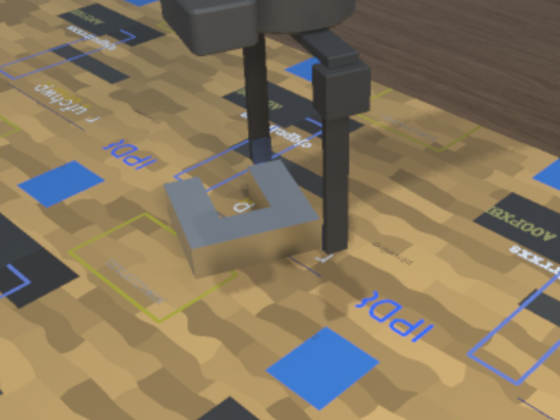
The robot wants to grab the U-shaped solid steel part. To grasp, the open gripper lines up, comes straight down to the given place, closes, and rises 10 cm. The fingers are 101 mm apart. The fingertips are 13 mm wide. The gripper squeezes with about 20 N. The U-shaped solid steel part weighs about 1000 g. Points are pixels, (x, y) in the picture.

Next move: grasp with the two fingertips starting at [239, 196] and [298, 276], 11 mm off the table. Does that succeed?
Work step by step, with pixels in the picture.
Way in: clear.
The fingers overlap it by 14 mm from their tips.
Width at the pads: 26 mm
Once gripped, the pads press on it head-on.
Weight: about 1000 g
Center of mass: [242, 219], 25 mm horizontally from the middle of where it's gripped
The pads can hold that.
Answer: Yes
